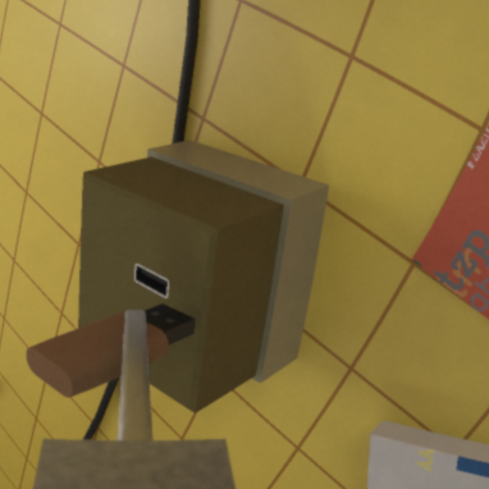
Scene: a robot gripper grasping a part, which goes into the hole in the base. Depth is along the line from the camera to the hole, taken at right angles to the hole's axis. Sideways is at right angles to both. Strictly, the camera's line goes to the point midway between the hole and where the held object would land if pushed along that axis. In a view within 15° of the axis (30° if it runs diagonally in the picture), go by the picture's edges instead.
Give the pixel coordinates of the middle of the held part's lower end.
(178, 318)
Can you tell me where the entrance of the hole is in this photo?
(151, 280)
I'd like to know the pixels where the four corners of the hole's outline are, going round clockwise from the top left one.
(136, 264), (168, 281), (166, 296), (135, 279)
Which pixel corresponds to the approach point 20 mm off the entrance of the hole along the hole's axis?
(94, 302)
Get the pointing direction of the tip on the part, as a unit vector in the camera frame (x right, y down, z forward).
[0.75, -0.14, 0.65]
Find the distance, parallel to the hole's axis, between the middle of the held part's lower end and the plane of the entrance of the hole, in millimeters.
4 mm
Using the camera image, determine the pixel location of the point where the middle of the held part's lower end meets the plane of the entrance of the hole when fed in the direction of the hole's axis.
(189, 312)
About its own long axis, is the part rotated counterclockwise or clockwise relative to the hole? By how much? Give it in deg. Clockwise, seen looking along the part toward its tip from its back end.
5 degrees counterclockwise
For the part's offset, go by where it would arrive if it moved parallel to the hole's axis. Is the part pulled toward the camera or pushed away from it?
pulled
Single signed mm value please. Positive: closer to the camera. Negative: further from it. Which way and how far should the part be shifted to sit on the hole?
-9
